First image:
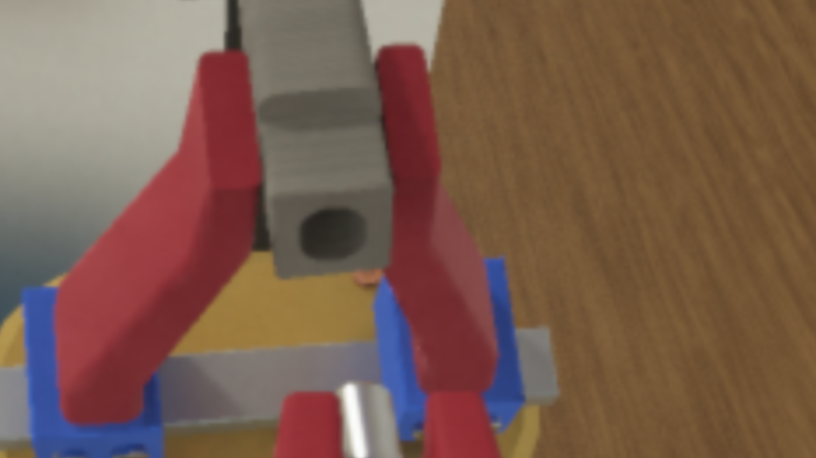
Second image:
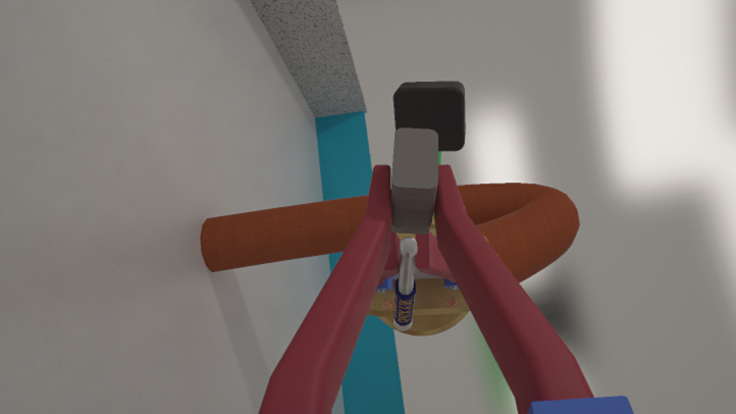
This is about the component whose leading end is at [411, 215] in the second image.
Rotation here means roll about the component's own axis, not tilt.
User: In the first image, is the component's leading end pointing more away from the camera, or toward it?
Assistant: toward

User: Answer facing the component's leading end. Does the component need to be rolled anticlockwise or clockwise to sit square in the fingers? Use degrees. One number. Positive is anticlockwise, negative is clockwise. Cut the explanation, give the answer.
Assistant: -4

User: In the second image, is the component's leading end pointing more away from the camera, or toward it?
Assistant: away
